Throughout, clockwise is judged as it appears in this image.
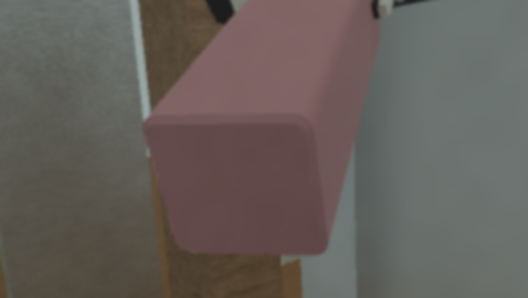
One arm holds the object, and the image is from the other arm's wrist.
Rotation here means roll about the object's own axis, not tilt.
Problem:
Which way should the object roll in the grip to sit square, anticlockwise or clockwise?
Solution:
Anticlockwise
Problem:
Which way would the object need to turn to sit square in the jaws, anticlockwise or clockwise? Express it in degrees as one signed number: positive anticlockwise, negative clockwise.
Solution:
9.1
